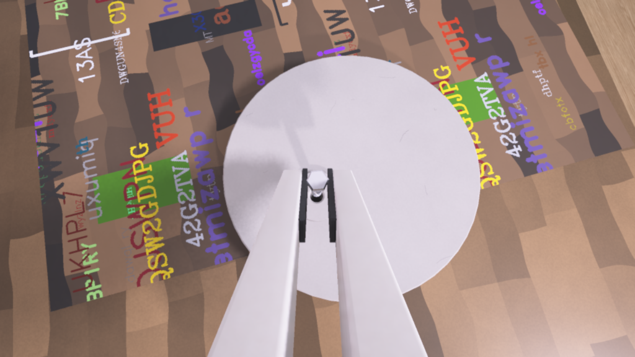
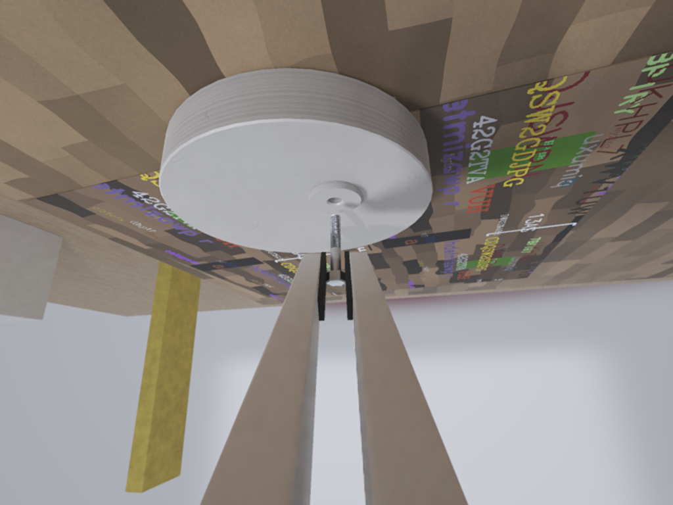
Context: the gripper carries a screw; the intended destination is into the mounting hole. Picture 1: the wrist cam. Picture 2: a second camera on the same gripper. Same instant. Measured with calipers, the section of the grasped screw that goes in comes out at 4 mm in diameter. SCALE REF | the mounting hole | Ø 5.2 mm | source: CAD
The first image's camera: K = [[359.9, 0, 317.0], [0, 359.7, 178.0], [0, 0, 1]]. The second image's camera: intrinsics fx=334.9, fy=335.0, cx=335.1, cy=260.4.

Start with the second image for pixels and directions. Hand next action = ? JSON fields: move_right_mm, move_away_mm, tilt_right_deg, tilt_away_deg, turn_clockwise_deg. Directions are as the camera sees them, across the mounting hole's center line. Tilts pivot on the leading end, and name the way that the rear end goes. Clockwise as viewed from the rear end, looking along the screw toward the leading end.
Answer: {"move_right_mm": 0.0, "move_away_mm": -0.2, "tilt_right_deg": 1, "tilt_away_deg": 5, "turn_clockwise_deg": 0}

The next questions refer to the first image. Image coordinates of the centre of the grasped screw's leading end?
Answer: (316, 191)

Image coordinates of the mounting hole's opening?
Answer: (316, 195)

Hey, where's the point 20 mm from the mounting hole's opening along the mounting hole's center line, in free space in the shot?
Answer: (316, 183)

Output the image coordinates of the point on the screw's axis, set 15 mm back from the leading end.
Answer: (317, 185)

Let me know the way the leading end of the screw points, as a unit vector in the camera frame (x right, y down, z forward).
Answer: [-0.02, 0.17, 0.98]

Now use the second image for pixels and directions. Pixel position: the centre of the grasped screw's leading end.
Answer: (335, 216)

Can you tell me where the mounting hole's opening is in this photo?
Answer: (335, 201)

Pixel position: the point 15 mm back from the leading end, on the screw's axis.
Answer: (335, 253)

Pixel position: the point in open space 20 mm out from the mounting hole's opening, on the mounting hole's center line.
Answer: (336, 251)

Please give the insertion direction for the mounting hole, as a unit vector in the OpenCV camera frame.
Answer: [-0.02, -0.95, 0.31]

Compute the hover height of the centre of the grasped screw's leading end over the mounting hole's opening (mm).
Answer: 6

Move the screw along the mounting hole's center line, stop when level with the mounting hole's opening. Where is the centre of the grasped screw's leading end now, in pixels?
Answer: (335, 201)

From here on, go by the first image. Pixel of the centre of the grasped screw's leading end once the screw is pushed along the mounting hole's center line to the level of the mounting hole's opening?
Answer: (316, 195)
